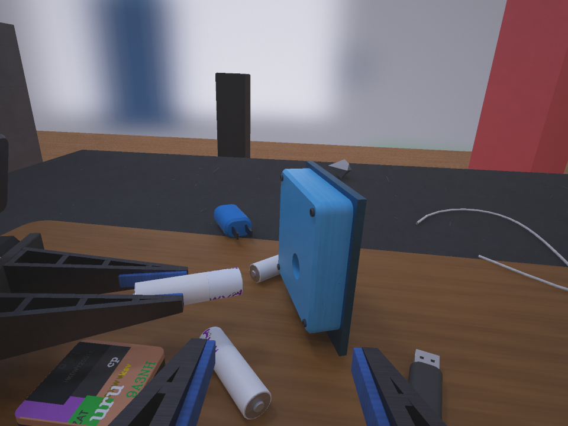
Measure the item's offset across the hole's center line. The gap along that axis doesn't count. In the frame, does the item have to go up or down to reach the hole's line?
It has to go up in the frame.
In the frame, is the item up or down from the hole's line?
It's down from the line in the frame.
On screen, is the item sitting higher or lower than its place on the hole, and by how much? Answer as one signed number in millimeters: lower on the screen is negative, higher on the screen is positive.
-5 mm
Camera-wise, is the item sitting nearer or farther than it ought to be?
nearer
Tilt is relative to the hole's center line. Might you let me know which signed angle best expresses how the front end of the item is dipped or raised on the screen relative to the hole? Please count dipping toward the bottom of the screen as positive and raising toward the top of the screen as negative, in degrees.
-4°
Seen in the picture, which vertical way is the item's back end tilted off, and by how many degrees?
Down, 4°
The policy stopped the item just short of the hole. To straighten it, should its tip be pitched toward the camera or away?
Its tip should be pitched toward the camera.
